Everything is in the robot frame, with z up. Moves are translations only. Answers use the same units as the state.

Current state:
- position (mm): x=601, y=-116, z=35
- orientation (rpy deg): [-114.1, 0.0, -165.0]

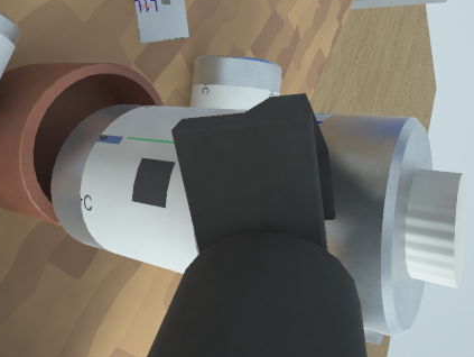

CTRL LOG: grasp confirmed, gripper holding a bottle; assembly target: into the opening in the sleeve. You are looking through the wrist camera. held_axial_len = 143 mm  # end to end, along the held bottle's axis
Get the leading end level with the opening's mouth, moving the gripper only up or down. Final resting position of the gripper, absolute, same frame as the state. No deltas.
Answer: x=601, y=-116, z=33
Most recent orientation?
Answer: [-114.1, 0.0, -165.0]
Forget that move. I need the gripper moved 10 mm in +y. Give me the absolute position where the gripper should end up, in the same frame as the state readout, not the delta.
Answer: x=601, y=-106, z=35
